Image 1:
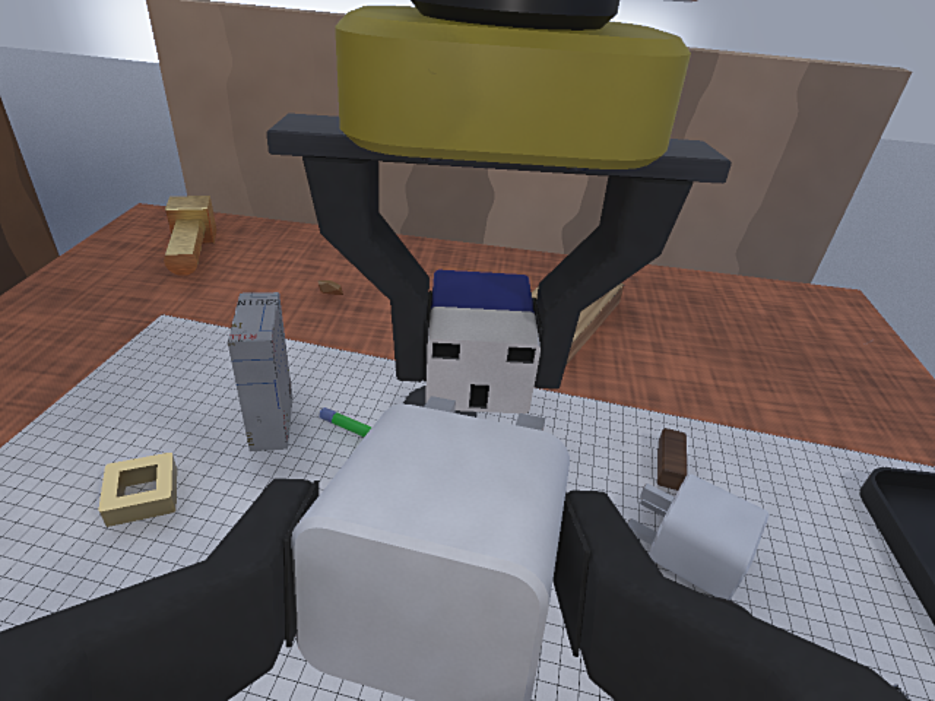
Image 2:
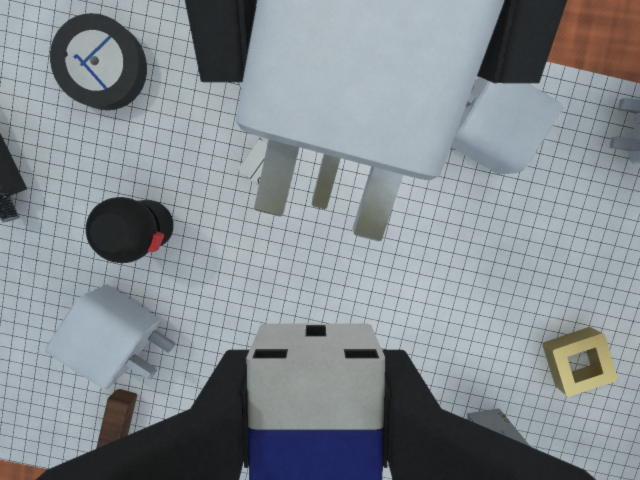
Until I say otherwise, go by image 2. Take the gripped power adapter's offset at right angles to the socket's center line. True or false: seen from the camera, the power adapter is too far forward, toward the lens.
True

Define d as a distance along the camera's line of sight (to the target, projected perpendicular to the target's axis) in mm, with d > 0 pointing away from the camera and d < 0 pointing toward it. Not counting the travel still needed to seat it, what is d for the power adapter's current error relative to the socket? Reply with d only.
-6.4

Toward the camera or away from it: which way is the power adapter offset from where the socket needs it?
Toward

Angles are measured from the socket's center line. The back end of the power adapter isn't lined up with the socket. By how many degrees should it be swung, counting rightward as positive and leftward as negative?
-15°

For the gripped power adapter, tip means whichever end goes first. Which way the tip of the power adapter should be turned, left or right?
It should be turned to the right.

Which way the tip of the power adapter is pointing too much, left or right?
It points too much to the left.

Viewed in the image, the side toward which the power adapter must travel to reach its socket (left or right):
Left

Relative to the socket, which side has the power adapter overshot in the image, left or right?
Right

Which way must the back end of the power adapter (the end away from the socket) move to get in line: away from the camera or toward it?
Away from the camera

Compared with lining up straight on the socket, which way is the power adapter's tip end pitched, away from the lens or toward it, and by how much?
Away from the lens, 14°
